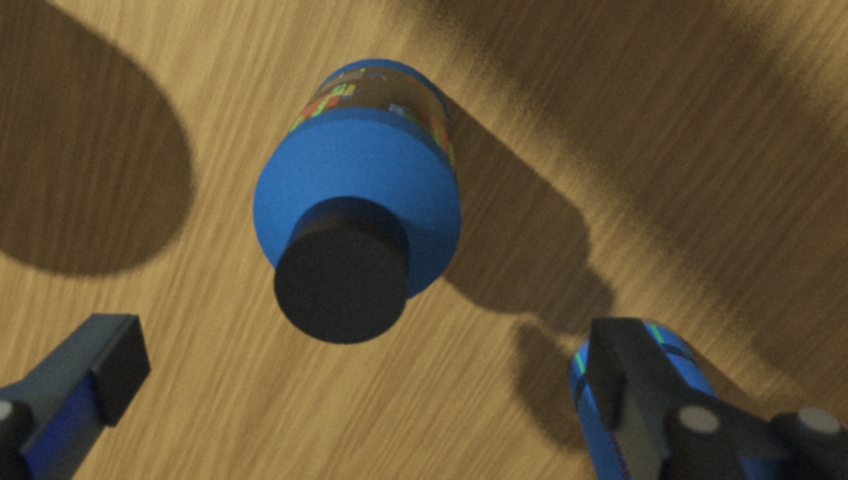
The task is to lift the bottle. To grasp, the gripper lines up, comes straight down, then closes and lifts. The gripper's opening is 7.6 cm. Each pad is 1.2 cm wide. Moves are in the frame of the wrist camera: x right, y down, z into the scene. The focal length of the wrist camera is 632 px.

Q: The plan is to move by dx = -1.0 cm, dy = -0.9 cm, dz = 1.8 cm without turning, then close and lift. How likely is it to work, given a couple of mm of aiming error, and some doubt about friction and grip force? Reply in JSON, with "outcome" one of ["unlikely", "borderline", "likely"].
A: {"outcome": "unlikely"}

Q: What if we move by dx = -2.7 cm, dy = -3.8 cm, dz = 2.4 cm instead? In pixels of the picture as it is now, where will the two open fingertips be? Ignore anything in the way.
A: (66, 145) and (429, 147)

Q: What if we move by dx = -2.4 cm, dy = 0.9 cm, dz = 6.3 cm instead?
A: (160, 338) and (439, 340)
